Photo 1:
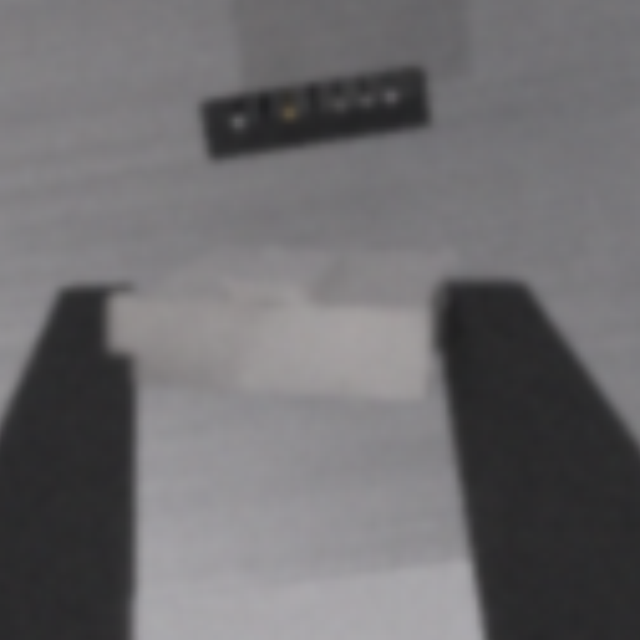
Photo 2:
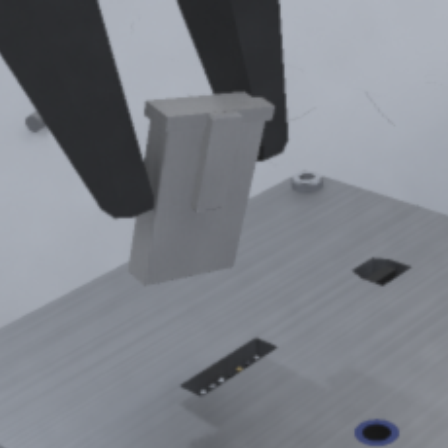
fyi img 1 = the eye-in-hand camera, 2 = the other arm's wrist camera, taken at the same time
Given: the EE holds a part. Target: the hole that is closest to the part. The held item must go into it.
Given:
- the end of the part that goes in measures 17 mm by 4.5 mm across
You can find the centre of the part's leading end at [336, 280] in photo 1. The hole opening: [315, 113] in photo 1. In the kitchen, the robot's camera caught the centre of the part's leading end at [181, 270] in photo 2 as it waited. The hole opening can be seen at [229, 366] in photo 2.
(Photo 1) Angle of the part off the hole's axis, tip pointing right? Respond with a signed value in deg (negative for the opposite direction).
10

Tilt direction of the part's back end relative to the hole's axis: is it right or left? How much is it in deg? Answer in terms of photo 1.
left, 10°

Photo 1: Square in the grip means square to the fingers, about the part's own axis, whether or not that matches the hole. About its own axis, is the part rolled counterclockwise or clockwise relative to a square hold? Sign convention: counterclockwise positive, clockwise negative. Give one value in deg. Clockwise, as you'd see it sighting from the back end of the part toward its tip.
-1

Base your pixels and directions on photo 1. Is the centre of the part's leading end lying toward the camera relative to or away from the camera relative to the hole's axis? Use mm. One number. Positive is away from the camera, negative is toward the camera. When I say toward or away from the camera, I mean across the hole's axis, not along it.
9

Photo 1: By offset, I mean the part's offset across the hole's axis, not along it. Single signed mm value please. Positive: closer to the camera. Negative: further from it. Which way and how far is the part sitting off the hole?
-9

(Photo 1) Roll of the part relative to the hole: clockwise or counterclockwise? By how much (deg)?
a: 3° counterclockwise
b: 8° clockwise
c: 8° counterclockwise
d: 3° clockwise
b

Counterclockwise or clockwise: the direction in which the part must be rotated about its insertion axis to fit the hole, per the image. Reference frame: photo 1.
counterclockwise

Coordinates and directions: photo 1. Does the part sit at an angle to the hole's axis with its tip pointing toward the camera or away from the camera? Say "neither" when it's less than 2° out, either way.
away

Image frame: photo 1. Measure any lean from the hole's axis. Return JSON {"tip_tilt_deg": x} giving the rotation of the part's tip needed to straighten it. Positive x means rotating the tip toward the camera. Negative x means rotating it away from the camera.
{"tip_tilt_deg": 12}
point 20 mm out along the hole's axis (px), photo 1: [324, 186]
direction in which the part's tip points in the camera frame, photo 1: [0.24, -0.03, 0.97]
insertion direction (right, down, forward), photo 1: [0.04, -0.21, 0.98]
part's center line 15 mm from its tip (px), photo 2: [198, 177]
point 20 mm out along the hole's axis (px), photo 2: [218, 247]
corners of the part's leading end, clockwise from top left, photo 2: [126, 271], [216, 253], [234, 268], [143, 287]
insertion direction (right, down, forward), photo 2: [0.04, 0.77, 0.63]
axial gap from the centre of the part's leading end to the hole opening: 14 mm
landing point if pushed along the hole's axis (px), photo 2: [191, 346]
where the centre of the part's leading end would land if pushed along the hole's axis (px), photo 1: [328, 223]

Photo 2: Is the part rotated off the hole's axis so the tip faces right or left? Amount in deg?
left, 15°
